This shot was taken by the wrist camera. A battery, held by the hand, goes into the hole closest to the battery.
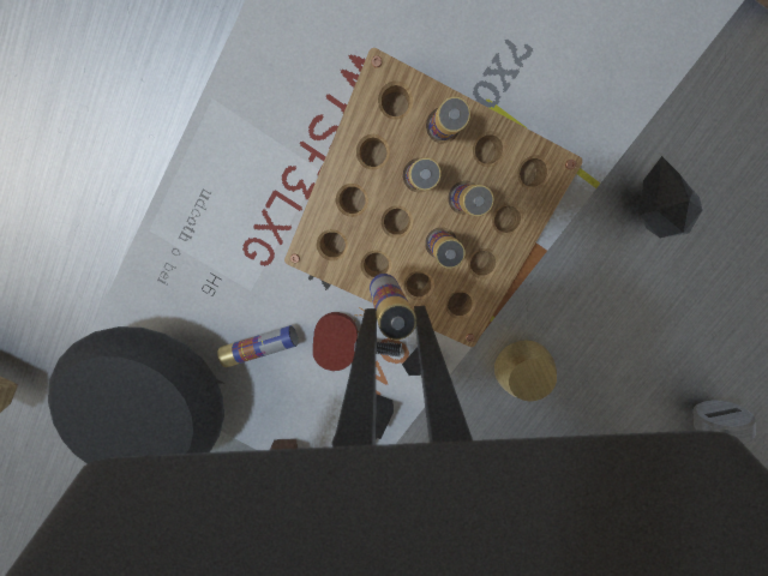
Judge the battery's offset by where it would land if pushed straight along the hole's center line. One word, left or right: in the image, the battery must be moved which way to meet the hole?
left
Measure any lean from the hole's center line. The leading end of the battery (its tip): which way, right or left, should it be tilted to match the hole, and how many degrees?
Right, 6.4°
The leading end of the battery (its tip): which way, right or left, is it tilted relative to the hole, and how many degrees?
Left, 6.4°
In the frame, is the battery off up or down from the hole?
down
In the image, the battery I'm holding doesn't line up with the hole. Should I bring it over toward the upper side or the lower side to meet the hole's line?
upper
